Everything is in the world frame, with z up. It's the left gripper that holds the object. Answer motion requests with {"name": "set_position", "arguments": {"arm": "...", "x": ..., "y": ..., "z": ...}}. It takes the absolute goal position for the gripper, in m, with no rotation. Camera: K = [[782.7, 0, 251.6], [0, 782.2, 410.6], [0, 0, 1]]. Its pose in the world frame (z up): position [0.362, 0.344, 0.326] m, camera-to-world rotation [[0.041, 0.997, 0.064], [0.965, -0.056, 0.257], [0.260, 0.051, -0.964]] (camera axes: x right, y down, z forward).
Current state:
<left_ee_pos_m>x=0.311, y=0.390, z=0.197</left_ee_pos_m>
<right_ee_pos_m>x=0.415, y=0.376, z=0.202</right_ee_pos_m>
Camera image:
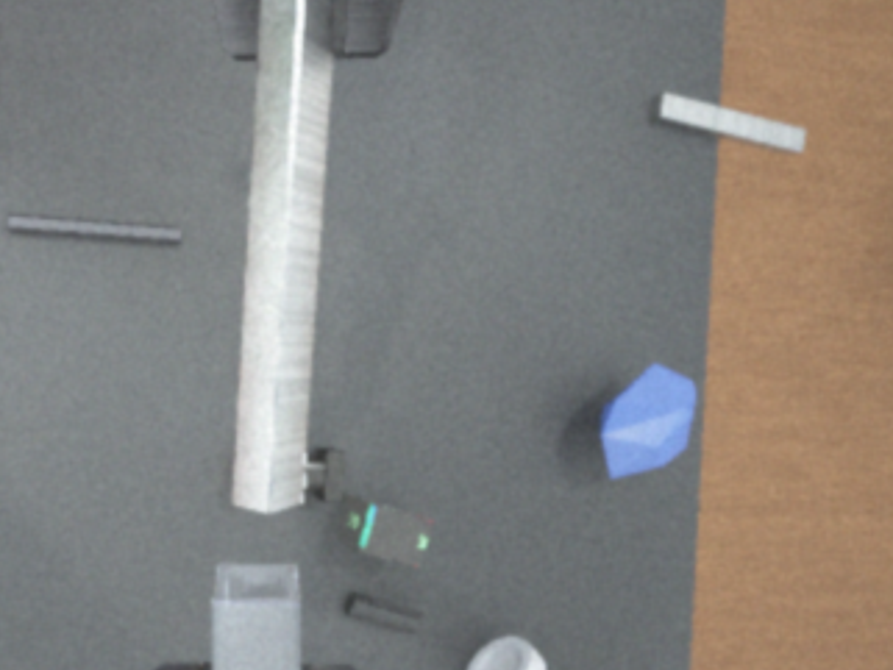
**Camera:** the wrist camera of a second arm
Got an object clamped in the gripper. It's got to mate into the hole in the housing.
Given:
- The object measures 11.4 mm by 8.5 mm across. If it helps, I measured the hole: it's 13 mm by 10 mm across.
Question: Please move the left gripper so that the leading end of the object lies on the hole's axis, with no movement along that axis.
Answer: {"name": "set_position", "arguments": {"arm": "left", "x": 0.312, "y": 0.384, "z": 0.210}}
